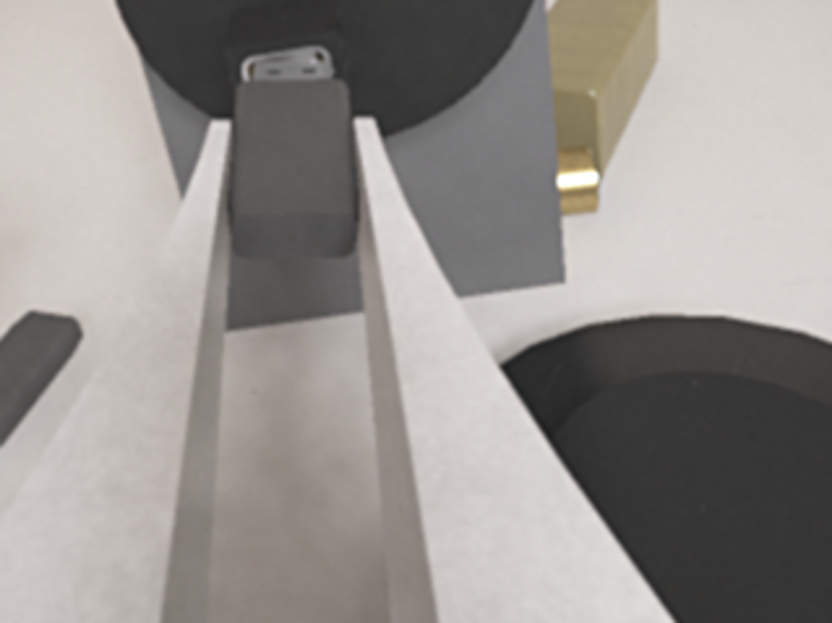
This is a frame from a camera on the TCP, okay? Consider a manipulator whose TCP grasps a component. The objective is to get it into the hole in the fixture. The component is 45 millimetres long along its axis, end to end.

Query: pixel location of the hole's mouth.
(287, 70)

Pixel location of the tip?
(291, 74)

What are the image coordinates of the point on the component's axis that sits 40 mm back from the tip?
(293, 215)

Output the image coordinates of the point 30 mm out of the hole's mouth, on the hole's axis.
(285, 157)

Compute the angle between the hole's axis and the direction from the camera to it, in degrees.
26 degrees

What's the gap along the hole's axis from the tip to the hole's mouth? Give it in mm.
2.9 mm

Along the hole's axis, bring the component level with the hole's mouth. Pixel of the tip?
(291, 66)

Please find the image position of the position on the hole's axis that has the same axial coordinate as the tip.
(286, 77)

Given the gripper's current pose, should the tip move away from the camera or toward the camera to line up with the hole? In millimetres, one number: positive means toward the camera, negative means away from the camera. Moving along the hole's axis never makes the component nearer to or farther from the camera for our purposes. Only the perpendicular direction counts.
-0.8

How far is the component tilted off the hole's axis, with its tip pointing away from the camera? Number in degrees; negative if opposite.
-3

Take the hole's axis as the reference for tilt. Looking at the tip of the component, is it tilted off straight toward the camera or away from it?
Toward

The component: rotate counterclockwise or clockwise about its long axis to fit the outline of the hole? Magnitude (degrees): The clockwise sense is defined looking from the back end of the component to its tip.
counterclockwise, 10 degrees

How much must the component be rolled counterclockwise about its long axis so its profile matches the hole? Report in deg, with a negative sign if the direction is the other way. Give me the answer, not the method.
10
